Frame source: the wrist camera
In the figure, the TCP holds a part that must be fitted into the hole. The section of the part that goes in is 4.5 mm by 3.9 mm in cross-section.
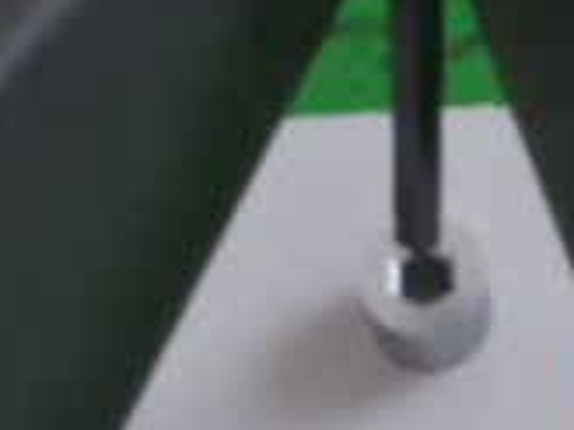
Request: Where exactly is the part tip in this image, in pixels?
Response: (417, 233)

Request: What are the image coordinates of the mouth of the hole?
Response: (423, 274)

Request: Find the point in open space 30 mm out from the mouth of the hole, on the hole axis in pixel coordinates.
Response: (378, 58)

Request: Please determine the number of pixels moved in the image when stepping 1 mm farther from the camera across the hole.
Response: 10.9

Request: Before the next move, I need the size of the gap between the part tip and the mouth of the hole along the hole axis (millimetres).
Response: 6.6

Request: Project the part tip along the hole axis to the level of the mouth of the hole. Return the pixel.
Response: (426, 276)

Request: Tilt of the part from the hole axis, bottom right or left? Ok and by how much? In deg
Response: 6 deg left
